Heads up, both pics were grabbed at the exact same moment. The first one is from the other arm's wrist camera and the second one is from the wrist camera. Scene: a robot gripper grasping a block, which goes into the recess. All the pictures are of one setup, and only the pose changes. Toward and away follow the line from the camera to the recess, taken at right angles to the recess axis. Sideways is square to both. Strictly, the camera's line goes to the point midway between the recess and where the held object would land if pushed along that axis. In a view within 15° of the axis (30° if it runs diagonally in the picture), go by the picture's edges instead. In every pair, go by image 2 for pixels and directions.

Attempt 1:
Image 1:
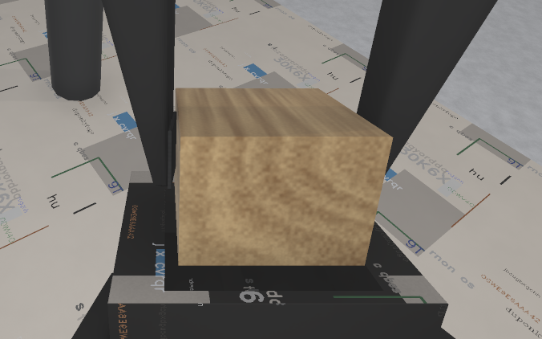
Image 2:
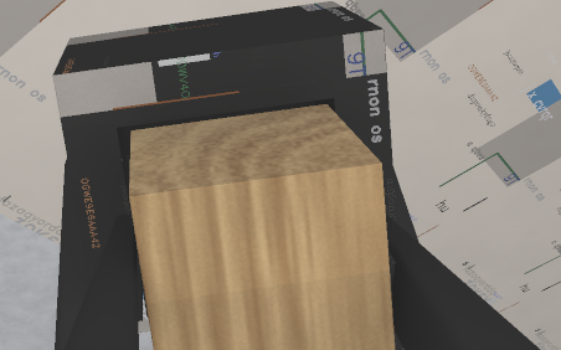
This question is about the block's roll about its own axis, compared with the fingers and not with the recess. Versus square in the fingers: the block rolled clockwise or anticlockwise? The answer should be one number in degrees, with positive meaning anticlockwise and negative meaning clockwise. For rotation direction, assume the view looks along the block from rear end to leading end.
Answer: 7
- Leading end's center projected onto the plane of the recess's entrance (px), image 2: [237, 202]

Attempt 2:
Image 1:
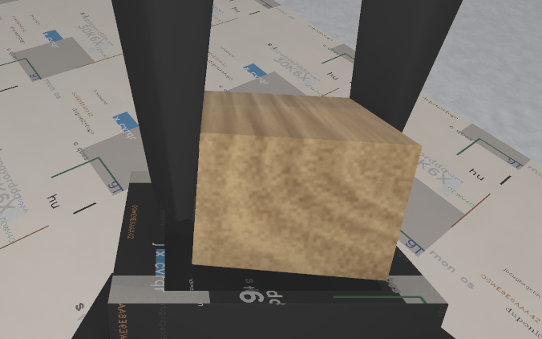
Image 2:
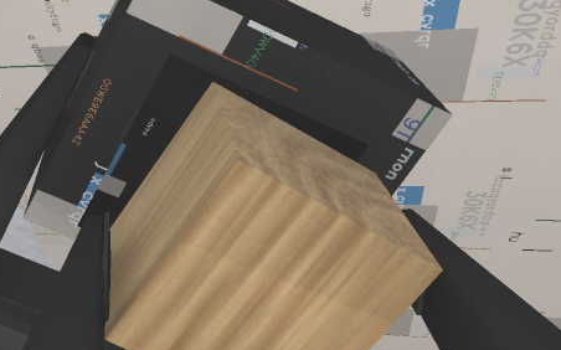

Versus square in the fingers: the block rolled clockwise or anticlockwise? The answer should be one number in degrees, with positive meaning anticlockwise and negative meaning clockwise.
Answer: -32
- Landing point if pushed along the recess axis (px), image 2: [238, 196]

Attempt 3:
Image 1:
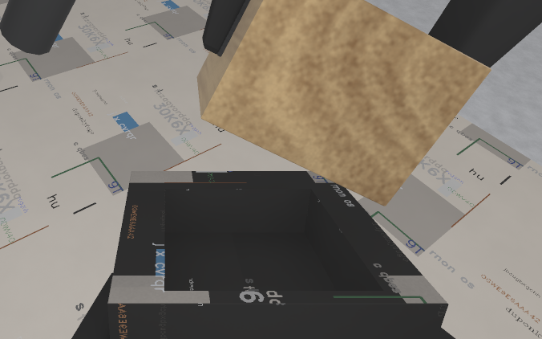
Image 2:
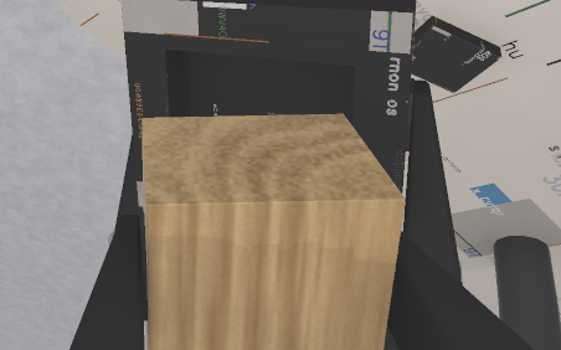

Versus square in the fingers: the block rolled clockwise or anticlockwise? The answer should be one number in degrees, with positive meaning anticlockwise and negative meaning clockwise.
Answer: 0
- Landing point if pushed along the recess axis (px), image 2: [268, 141]

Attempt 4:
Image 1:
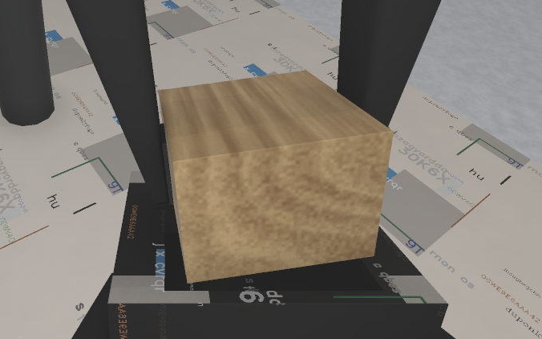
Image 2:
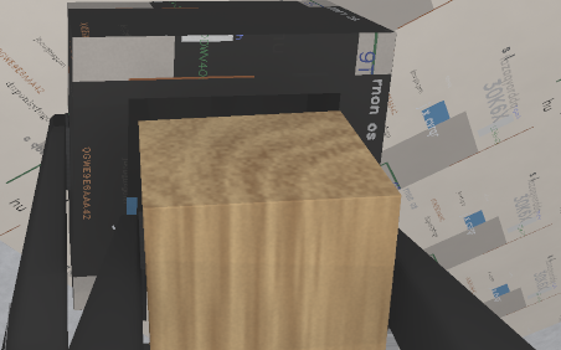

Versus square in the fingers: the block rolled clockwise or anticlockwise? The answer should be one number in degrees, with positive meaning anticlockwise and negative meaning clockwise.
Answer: 2
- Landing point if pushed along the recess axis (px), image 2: [233, 192]

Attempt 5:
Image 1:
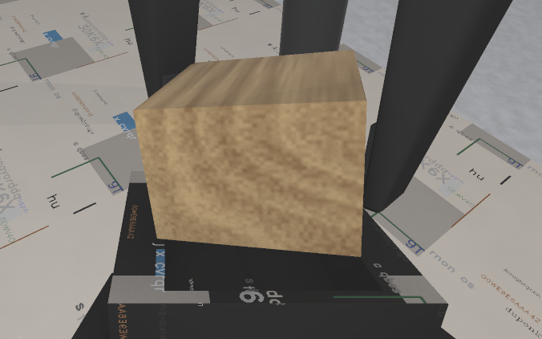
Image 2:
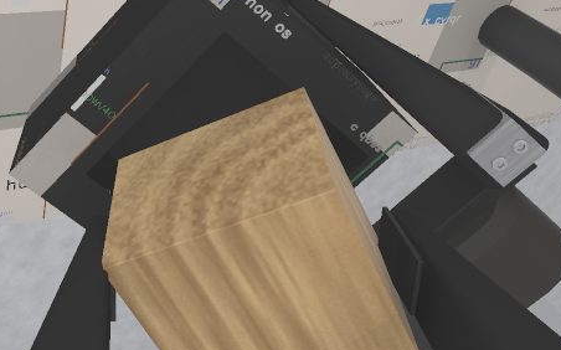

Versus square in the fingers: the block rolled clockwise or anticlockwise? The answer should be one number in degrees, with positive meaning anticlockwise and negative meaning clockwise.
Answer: 28
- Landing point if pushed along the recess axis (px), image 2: [239, 168]
